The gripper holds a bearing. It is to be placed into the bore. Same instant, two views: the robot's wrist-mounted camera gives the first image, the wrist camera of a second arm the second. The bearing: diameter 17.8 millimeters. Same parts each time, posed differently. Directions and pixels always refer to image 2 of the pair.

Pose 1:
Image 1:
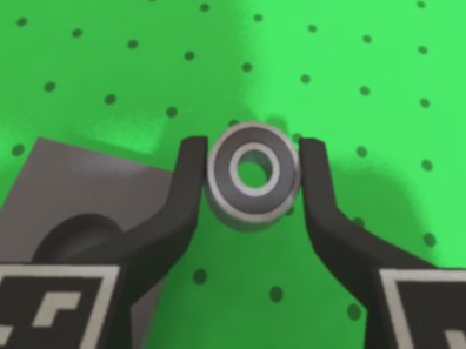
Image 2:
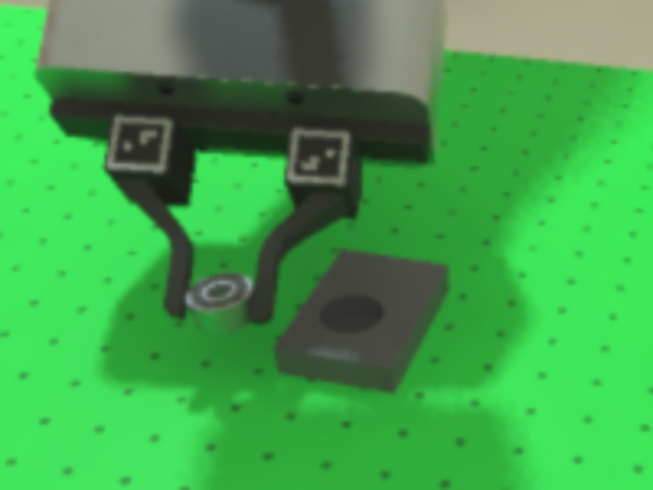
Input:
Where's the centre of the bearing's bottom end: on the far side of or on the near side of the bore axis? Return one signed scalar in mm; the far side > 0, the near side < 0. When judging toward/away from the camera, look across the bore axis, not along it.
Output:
-3.5

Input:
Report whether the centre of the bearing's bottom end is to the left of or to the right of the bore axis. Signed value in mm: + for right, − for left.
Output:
-33.4
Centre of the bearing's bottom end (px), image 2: (226, 314)

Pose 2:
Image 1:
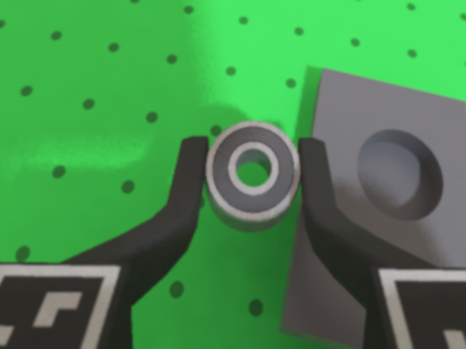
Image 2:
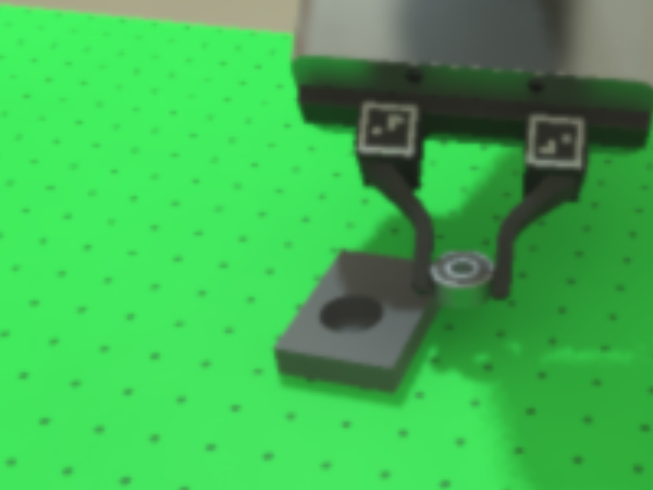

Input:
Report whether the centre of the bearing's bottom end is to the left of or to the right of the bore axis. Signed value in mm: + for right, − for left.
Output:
32.2
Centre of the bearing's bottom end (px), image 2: (463, 290)

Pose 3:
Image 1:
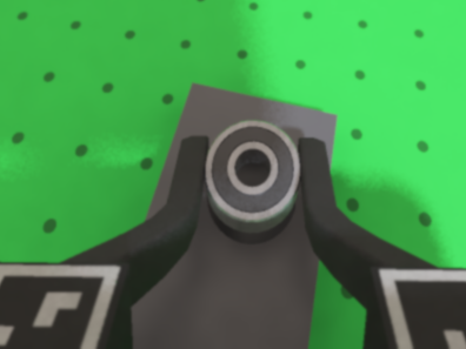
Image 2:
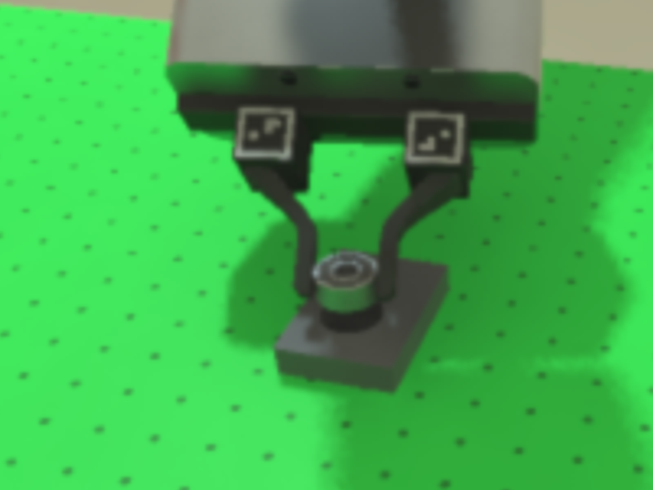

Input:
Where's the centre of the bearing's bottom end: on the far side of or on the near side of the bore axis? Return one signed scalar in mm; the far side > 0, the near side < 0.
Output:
0.0

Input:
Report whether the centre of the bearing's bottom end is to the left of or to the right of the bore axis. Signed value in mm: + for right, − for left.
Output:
0.0
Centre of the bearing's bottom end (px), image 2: (348, 292)

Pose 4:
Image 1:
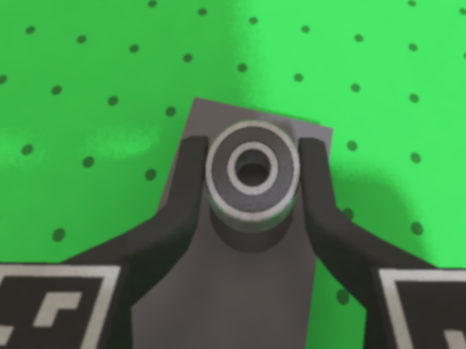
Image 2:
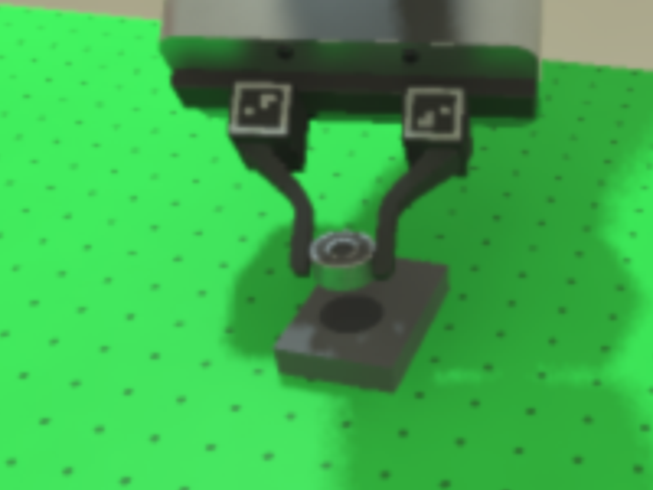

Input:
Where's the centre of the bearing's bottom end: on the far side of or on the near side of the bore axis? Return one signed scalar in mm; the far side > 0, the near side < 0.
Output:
-0.1

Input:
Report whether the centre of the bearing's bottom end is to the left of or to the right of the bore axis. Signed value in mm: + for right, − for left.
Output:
0.0
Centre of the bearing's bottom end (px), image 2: (345, 271)

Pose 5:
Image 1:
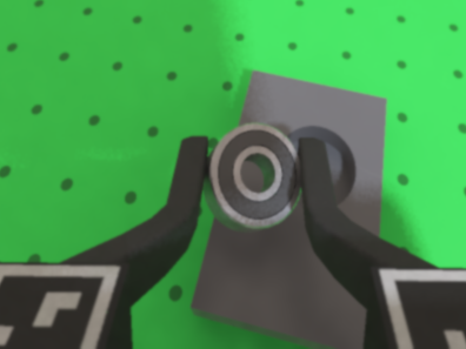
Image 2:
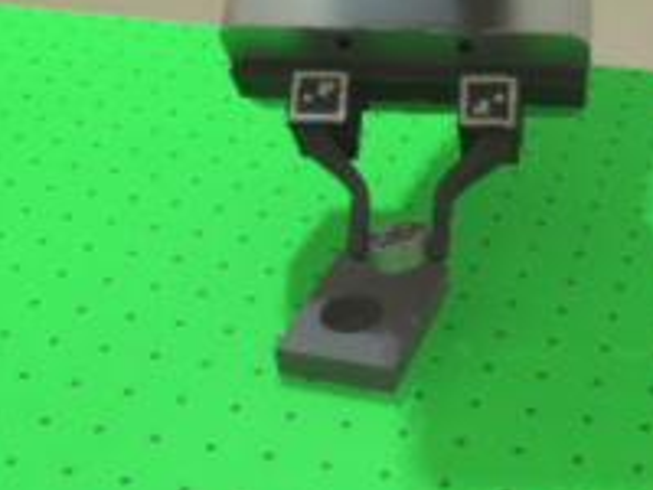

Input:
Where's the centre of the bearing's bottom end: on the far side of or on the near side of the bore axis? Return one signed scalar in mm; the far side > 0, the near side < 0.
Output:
4.6

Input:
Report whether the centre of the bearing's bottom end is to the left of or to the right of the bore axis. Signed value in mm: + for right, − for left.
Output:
16.6
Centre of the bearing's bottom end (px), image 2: (404, 257)
